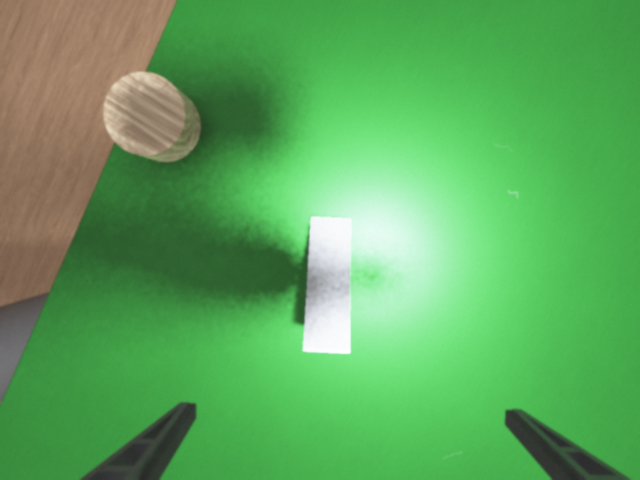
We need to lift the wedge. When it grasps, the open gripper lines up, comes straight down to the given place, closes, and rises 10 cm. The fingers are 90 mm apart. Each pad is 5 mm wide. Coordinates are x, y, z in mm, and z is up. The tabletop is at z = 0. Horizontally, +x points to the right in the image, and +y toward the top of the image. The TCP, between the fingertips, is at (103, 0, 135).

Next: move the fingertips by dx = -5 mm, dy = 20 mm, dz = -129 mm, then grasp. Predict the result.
It's held firmly, and lifts cleanly.

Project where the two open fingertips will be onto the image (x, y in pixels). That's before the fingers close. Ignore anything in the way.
(257, 269) and (395, 272)

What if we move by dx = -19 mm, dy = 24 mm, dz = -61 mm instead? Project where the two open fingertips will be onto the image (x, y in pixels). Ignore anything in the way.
(200, 285) and (395, 289)

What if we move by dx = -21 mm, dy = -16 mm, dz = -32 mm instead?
(172, 403) and (404, 408)

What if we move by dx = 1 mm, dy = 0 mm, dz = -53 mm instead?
(241, 342) and (444, 346)

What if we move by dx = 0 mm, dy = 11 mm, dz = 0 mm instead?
(195, 373) and (505, 379)

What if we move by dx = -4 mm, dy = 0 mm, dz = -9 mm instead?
(195, 393) and (476, 399)

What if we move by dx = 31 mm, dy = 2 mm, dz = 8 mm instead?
(301, 421) and (634, 428)
